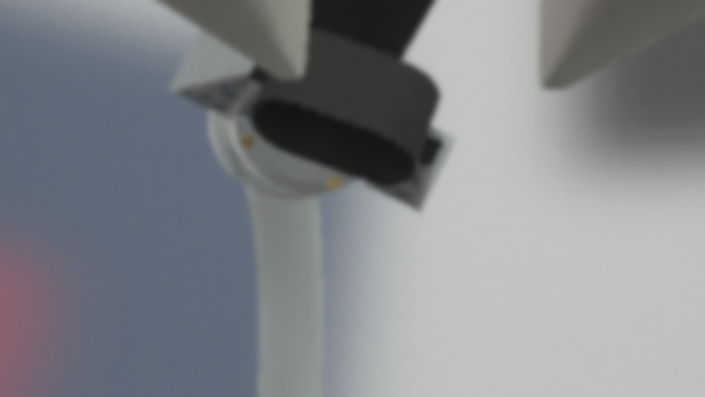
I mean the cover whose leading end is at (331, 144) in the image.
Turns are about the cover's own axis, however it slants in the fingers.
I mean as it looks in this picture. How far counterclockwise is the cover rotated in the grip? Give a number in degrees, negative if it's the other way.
13

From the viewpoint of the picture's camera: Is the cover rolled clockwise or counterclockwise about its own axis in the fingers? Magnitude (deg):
Counterclockwise, 13°

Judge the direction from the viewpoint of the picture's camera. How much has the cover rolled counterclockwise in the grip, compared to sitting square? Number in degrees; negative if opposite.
13

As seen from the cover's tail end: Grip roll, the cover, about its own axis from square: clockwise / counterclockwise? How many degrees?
Clockwise, 13°
